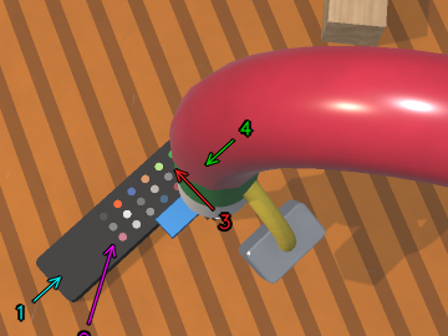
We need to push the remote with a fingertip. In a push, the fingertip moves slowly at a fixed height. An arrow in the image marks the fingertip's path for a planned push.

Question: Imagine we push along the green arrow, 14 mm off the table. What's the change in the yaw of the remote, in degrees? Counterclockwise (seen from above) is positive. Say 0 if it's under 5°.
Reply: 0
